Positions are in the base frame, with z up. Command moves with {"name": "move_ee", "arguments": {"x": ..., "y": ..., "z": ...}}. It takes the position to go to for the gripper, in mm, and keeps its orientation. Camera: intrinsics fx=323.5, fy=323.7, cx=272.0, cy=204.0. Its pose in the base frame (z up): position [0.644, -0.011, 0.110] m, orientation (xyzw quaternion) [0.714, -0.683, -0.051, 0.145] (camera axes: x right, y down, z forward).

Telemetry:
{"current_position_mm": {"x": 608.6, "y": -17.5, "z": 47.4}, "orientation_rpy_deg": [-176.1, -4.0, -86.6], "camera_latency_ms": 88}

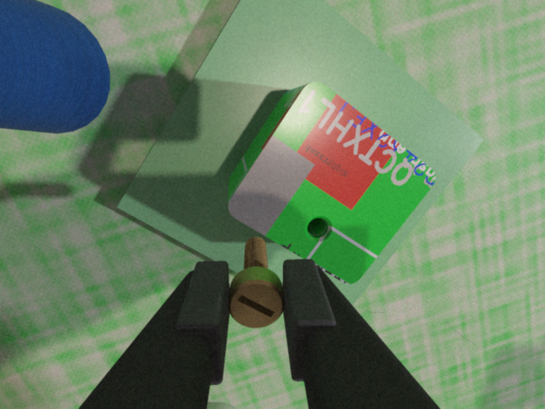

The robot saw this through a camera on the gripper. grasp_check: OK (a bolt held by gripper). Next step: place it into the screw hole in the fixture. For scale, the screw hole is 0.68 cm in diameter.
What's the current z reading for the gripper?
47.4 mm

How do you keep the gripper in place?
{"name": "move_ee", "arguments": {"x": 608.6, "y": -17.5, "z": 47.4}}
